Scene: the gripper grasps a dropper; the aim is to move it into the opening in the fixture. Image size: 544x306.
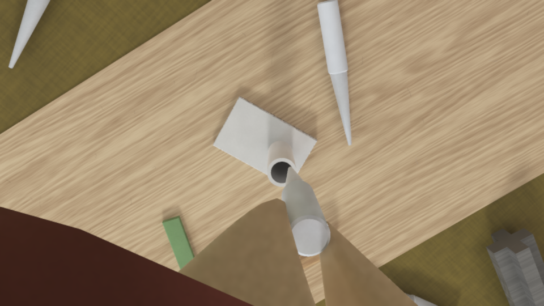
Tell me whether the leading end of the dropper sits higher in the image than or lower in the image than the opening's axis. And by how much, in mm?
Higher, 7.6 mm
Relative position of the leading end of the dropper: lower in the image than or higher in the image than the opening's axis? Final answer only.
Higher
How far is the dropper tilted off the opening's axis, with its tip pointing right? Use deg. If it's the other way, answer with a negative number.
-1
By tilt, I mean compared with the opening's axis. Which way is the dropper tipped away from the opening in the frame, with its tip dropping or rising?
dropping
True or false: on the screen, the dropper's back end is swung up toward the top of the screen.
True
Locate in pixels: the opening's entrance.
[281, 172]
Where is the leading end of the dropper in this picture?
[290, 168]
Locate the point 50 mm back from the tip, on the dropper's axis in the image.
[297, 194]
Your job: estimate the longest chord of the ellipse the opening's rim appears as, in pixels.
23 px
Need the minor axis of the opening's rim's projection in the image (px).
22 px
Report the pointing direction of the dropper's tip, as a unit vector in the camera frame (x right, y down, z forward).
[-0.02, -0.18, 0.98]
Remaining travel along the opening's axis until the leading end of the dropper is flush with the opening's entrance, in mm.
Hard to tell from nearly end-on: roughly 1 to 28 mm. A side view would settle it.
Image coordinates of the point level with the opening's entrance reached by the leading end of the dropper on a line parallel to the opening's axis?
[288, 159]
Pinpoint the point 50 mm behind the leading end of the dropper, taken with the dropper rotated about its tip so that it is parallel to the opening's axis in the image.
[295, 198]
